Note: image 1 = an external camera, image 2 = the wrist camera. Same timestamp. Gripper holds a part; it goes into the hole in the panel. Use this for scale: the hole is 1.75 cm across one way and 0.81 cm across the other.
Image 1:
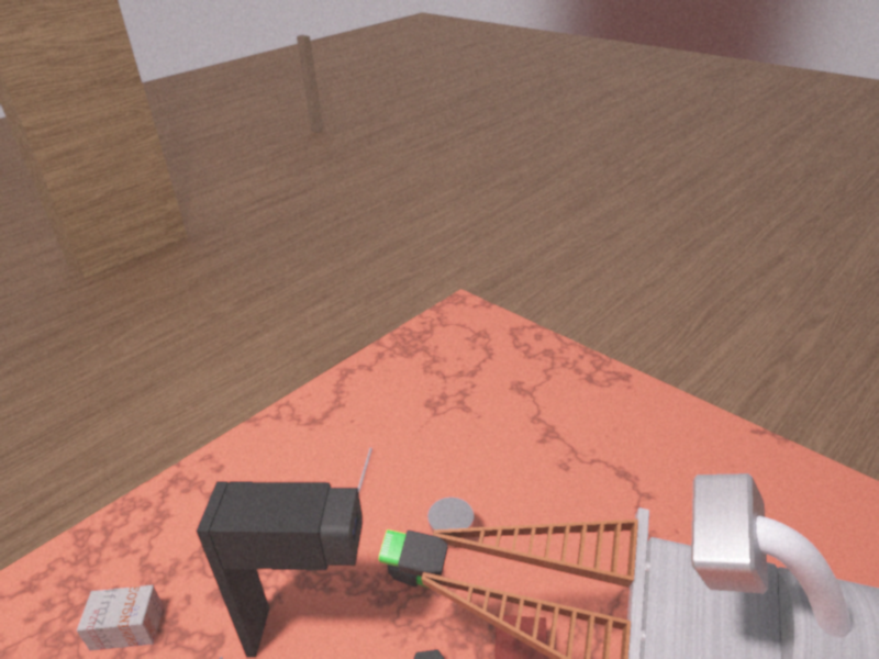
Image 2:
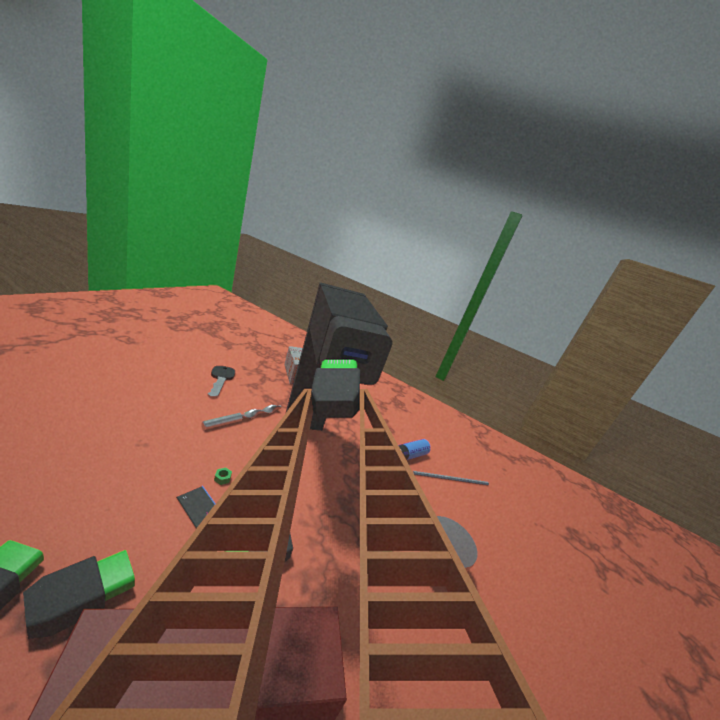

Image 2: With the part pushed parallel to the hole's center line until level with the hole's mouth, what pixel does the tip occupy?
x=334, y=351
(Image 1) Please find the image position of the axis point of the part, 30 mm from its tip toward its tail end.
x=436, y=558
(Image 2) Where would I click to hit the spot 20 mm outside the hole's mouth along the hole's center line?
x=363, y=373
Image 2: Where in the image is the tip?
x=339, y=366
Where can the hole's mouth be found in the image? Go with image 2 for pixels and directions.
x=356, y=355
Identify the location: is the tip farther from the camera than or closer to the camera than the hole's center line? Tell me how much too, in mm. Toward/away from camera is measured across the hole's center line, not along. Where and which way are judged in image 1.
Closer, 7.5 mm
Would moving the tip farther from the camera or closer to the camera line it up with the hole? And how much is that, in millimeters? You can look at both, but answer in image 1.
Farther, 7.5 mm
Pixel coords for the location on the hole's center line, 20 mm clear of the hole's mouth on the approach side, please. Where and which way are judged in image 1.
x=391, y=527
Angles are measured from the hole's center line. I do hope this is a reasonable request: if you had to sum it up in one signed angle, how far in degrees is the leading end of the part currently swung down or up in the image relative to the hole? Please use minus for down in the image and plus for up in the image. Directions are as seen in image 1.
+12°
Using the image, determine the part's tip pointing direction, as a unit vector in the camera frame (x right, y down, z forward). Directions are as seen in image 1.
[-0.97, -0.17, 0.16]
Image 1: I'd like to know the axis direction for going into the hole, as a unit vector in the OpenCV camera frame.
[-1.00, 0.01, 0.06]
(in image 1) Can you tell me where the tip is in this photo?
x=383, y=545
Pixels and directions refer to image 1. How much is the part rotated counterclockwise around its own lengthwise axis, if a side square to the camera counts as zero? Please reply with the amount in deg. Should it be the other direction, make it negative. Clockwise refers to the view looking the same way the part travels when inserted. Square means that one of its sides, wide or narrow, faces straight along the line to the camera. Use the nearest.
-17
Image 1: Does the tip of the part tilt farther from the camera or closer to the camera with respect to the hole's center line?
Farther
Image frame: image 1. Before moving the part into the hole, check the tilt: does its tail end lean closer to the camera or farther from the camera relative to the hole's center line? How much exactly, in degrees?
Closer, 3°
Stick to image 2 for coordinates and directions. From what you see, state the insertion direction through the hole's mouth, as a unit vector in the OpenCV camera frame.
[-0.20, -0.46, 0.86]
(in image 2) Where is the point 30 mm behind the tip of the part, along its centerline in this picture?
x=335, y=403
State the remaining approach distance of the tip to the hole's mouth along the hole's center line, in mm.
17.1 mm
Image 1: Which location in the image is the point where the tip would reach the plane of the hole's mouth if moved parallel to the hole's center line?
x=352, y=545
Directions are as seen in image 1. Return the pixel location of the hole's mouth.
x=355, y=526
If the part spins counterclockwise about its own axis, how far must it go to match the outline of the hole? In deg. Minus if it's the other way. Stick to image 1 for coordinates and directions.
-18
